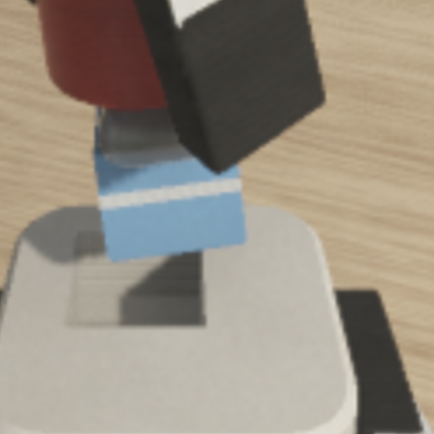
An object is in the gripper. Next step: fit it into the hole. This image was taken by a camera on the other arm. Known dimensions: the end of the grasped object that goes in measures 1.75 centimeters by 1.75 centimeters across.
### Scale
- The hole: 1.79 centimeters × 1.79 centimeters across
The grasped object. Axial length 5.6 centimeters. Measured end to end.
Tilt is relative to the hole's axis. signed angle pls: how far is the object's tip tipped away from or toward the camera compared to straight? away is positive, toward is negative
-8°

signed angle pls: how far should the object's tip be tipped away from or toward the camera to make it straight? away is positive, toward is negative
+8°

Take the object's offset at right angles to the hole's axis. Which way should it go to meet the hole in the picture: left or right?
Left

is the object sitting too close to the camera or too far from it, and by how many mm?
too far from the camera, 2.8 mm

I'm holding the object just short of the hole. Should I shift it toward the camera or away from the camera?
I should shift it toward the camera.

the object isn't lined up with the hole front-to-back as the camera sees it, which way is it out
back, away from the camera

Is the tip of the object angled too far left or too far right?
Too far right
